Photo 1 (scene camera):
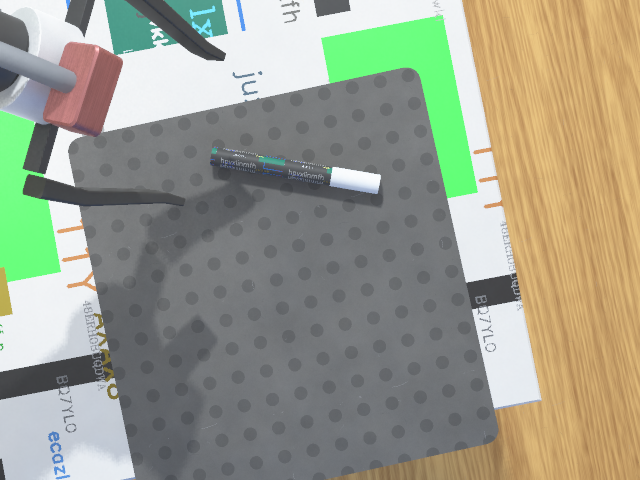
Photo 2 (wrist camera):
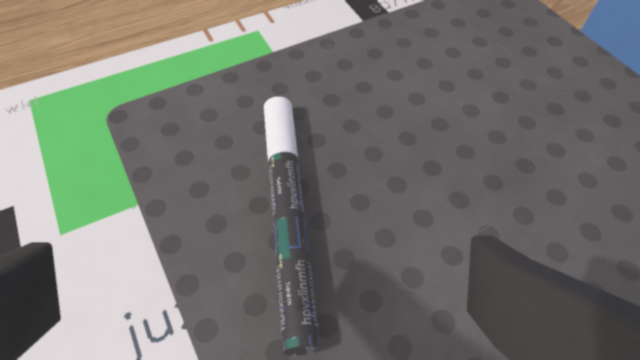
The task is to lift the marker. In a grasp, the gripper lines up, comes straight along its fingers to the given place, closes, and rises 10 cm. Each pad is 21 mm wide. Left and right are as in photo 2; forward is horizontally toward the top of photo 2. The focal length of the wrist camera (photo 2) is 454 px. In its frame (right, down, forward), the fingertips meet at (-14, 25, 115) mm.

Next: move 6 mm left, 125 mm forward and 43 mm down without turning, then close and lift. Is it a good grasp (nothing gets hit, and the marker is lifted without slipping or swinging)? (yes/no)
no
